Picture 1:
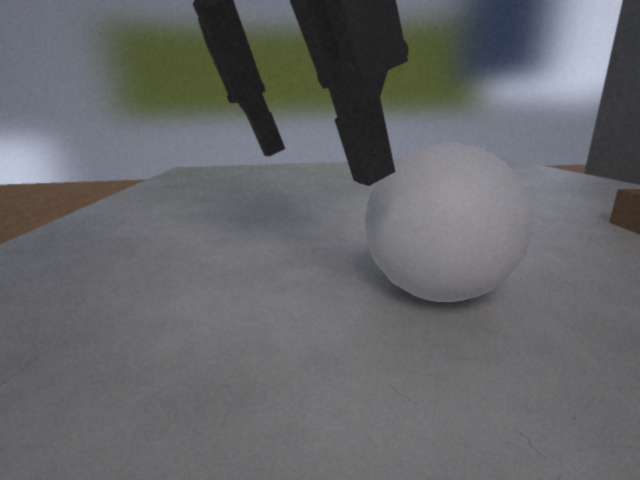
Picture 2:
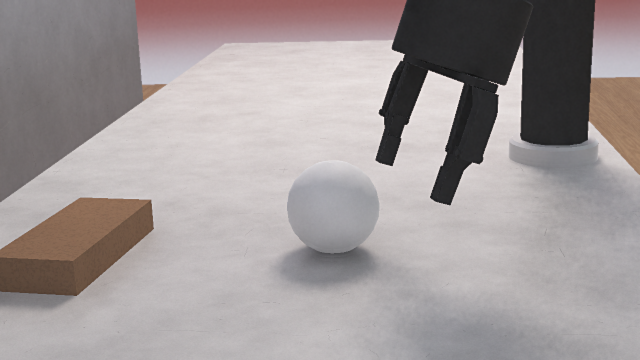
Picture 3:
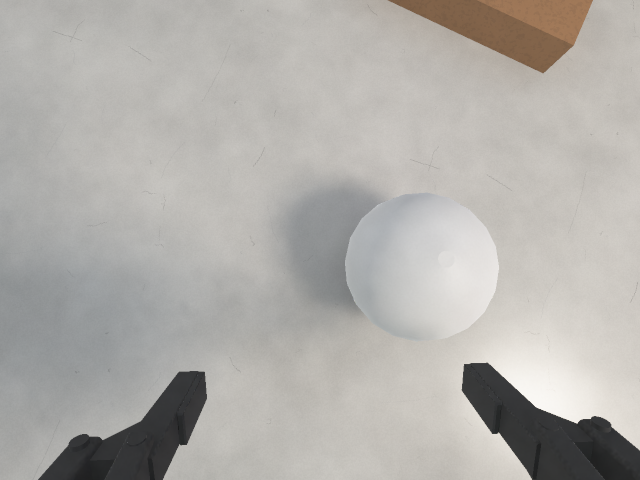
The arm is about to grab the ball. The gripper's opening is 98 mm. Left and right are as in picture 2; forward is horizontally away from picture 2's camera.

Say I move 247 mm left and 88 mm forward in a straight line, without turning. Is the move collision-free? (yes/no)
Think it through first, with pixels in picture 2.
Path of the gripper's tip: (409, 181) to (95, 160)
Height above the table: 61 mm to 61 mm
Nothing is in the way.
Answer: yes
